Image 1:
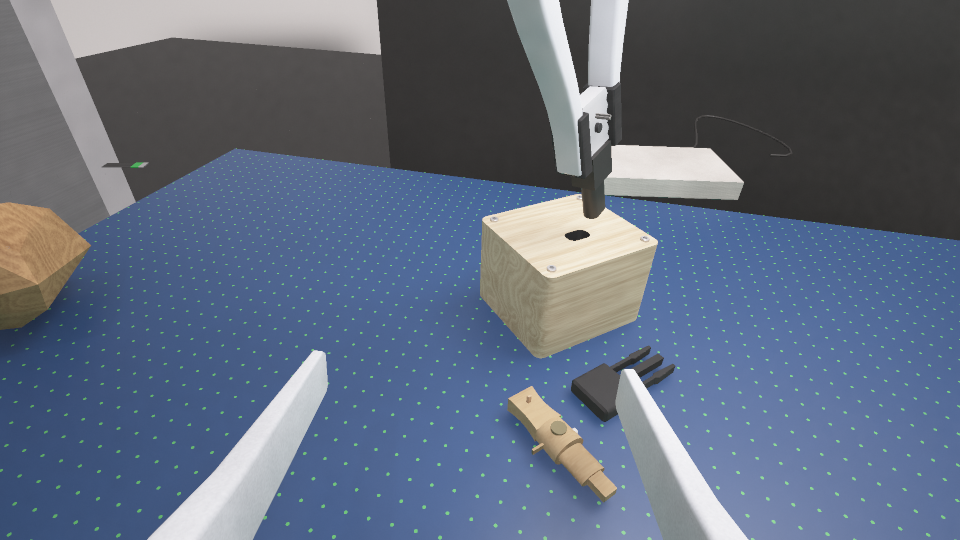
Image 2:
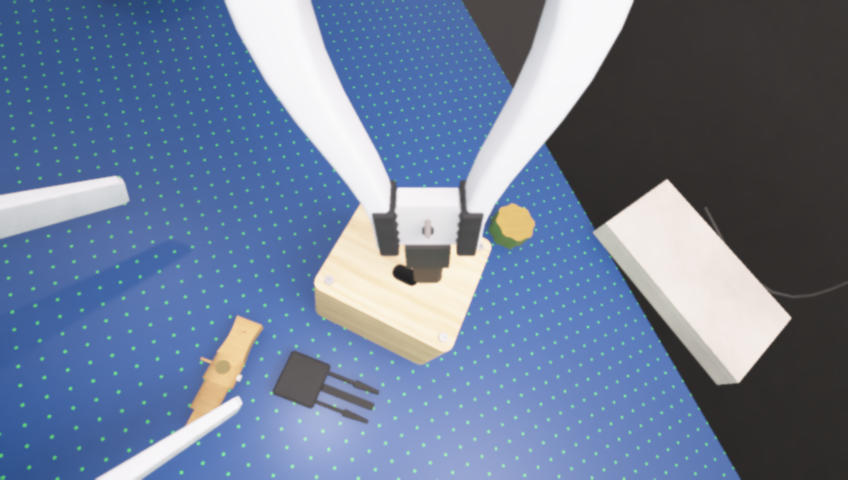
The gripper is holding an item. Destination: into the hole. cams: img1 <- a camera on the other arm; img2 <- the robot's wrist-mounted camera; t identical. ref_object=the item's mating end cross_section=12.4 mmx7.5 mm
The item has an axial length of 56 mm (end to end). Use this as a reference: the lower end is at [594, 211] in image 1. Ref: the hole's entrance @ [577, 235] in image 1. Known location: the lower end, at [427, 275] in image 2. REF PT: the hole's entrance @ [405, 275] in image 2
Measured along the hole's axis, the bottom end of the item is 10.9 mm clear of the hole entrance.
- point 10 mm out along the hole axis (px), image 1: [580, 216]
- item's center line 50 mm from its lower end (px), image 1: [587, 111]
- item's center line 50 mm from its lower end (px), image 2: [427, 208]
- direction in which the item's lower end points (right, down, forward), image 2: [0.01, 0.51, 0.86]
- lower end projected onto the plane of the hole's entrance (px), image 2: [422, 283]
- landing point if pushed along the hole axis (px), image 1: [590, 231]
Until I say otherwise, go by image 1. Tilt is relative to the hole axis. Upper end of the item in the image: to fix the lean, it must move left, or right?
right
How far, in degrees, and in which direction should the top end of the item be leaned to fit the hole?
12° to the right
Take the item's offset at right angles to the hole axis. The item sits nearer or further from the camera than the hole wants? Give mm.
Further, 5.7 mm.
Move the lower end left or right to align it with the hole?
left
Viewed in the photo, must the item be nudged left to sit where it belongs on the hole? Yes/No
Yes
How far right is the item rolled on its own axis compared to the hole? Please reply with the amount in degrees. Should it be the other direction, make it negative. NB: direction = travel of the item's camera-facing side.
23
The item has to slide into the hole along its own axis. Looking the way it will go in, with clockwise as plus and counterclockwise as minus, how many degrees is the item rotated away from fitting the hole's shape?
-23°
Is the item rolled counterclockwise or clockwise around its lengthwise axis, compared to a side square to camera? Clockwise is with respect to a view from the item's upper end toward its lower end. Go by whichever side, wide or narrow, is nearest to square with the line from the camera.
clockwise
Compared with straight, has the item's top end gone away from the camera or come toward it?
Toward
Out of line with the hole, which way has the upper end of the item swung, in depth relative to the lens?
Toward the lens
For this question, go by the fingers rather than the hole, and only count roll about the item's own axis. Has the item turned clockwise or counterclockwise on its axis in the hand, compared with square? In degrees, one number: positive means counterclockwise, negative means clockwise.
0
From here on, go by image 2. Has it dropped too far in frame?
Yes
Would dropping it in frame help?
No
